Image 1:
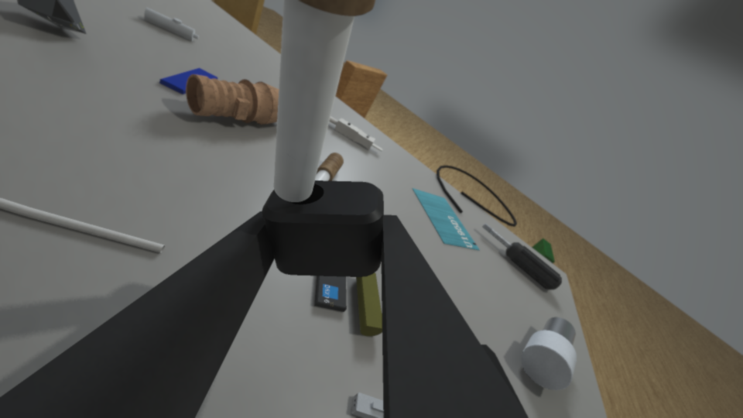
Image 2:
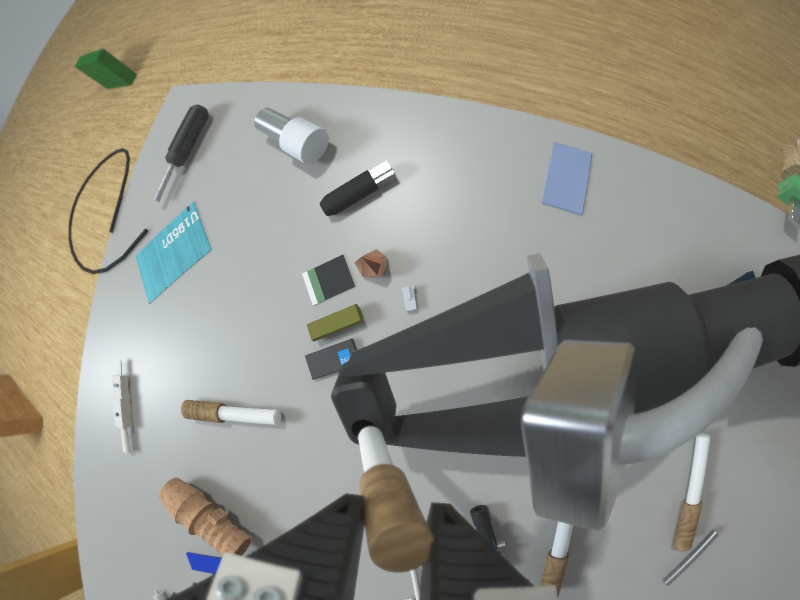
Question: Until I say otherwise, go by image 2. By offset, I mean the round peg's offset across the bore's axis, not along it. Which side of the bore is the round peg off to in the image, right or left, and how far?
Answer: Right, 3.3 mm
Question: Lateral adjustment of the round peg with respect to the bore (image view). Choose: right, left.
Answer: Left
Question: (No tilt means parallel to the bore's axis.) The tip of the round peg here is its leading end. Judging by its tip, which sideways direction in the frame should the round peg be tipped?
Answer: Right
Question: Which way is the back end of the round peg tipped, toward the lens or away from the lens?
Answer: Toward the lens
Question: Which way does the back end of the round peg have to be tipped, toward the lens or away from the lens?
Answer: Away from the lens
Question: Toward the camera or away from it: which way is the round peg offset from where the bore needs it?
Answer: Away
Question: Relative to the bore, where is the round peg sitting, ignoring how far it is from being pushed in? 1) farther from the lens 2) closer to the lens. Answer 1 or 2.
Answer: 1
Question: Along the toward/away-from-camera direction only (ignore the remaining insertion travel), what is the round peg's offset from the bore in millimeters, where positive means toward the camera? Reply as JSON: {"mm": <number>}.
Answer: {"mm": -0.8}
